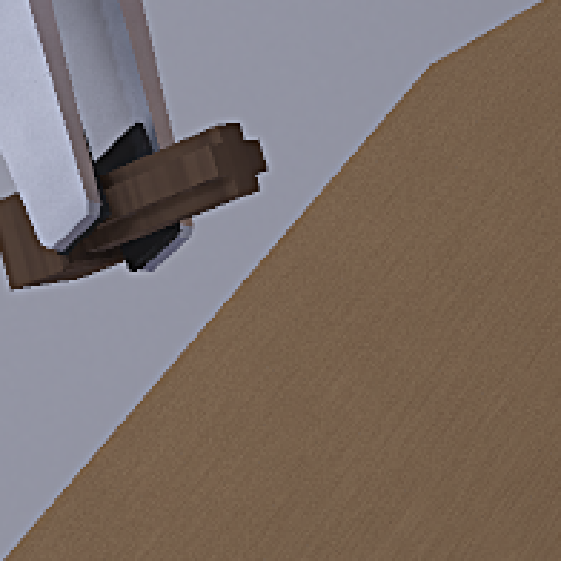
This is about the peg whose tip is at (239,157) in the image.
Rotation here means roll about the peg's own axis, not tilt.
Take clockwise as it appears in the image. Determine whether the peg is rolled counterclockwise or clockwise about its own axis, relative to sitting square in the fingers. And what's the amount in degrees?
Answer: counterclockwise, 17°
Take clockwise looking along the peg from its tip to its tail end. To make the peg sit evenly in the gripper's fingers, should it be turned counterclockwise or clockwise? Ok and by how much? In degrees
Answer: clockwise, 17°
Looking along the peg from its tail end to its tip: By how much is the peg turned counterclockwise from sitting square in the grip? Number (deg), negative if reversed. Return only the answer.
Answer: -17
